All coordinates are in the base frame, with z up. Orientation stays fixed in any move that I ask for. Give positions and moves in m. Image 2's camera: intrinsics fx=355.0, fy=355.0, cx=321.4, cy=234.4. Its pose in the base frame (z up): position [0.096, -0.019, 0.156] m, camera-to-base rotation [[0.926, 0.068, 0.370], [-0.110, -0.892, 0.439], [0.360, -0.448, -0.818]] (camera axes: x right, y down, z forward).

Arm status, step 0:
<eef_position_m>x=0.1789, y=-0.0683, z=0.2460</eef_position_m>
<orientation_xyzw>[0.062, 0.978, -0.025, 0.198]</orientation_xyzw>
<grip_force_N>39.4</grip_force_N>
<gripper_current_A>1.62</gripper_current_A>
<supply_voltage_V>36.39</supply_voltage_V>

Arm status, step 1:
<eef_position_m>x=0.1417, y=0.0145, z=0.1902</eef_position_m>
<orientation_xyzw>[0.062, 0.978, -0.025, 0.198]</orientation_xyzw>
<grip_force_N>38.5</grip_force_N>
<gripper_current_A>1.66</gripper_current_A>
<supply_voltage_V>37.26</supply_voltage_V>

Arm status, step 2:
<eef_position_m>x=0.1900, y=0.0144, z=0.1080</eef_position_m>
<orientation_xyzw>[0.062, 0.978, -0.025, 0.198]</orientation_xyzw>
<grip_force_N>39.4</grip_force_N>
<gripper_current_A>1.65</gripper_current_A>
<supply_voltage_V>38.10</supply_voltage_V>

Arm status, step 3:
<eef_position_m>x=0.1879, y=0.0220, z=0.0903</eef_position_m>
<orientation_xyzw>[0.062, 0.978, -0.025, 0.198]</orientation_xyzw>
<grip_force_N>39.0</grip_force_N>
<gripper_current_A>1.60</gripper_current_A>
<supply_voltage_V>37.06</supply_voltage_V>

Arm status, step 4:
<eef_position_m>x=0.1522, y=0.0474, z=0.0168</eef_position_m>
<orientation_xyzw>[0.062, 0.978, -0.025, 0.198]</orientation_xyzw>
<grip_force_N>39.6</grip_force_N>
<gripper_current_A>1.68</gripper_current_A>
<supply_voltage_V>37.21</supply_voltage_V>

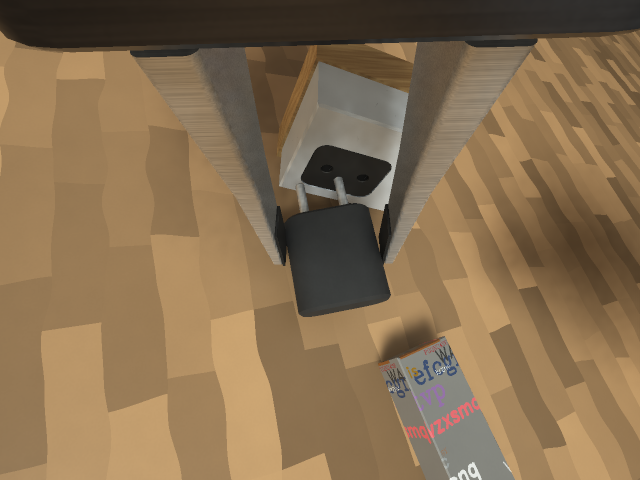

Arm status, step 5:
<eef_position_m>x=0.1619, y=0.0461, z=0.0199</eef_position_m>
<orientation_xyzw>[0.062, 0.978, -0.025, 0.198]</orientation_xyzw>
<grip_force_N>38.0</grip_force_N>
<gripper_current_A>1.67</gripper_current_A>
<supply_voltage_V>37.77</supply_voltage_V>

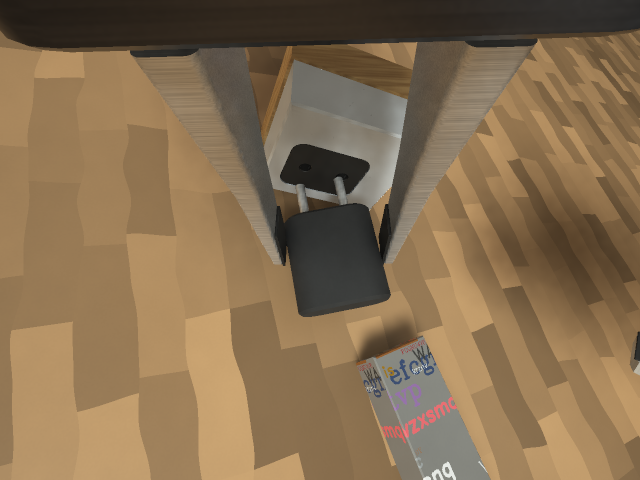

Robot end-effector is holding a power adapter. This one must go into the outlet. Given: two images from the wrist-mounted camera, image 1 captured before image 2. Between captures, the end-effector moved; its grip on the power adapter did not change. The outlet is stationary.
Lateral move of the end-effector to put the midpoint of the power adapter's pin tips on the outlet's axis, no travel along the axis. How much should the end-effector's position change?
x=0.0009, y=-0.0001, z=0.0045
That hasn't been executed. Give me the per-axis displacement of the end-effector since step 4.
x=0.0097, y=-0.0013, z=0.0031
